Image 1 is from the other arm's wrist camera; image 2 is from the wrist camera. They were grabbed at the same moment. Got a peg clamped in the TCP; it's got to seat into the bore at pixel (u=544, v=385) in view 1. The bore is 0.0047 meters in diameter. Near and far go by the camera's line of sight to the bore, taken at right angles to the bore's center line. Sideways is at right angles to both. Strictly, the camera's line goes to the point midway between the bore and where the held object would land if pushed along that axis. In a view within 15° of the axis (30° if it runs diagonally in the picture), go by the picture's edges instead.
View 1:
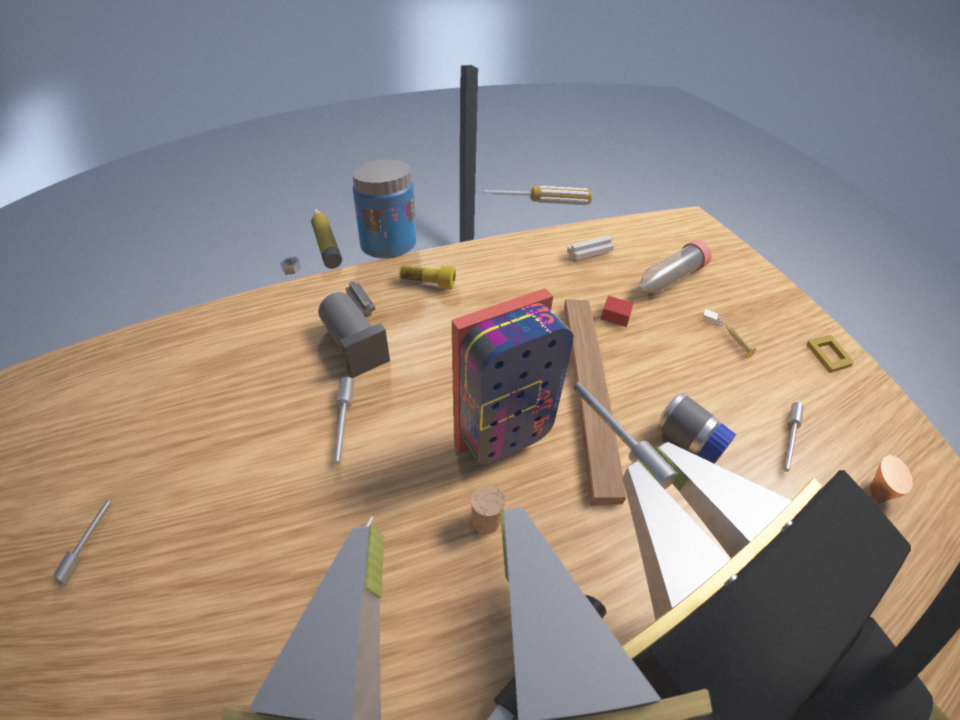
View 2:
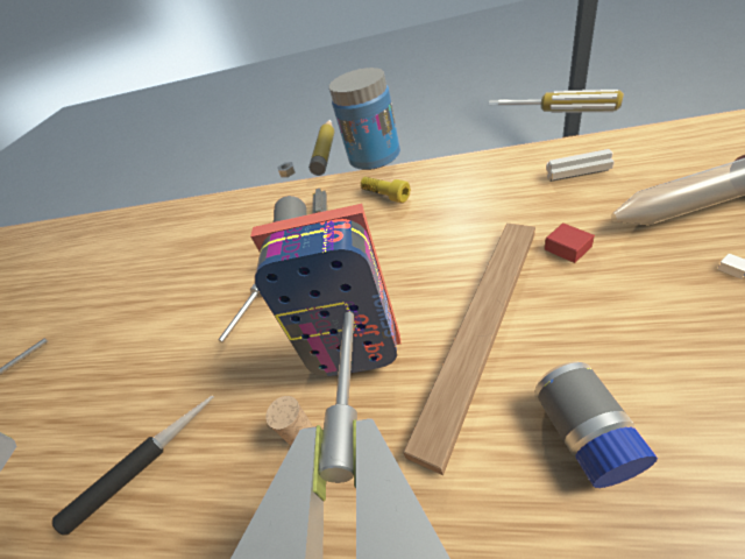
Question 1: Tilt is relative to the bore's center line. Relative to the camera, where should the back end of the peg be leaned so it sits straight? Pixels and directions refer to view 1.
Away from the camera

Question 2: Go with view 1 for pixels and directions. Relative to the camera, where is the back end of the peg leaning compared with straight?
Toward the camera

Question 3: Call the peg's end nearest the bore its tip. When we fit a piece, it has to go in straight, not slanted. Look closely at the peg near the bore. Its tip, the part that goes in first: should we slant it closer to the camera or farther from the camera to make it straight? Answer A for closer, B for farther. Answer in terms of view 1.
A

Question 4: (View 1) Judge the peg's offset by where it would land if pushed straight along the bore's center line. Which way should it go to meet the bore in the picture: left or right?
Left

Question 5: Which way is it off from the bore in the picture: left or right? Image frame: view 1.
Right

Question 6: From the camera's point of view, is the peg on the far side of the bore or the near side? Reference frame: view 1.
The near side
